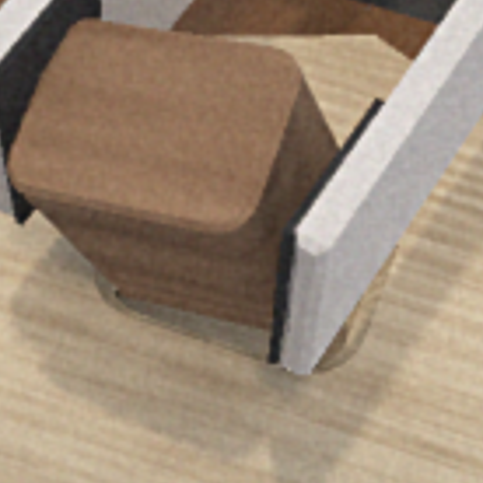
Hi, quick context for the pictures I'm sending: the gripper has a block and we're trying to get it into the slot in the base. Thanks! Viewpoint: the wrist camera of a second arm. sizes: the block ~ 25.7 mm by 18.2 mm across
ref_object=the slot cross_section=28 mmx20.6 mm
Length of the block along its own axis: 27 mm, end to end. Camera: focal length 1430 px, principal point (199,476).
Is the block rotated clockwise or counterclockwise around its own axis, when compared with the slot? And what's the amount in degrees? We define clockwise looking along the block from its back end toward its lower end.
clockwise, 1°
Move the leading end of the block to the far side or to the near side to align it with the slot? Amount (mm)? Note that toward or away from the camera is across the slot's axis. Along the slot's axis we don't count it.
far side, 4.0 mm
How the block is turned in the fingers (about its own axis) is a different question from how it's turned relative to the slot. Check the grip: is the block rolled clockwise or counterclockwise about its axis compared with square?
counterclockwise
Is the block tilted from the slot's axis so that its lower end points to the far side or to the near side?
far side
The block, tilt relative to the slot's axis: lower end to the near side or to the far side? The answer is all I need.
far side
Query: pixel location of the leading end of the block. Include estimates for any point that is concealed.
(236,240)
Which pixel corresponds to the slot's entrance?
(245,256)
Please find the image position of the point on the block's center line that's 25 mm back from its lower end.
(155,130)
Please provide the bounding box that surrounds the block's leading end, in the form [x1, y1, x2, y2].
[111, 151, 366, 337]
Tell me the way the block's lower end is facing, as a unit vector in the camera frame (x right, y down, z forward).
[0.32, 0.25, 0.91]
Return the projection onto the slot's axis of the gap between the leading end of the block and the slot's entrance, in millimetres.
8.8 mm
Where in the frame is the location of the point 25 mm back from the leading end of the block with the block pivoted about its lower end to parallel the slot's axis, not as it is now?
(247,84)
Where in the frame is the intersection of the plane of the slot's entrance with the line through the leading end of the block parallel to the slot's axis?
(233,285)
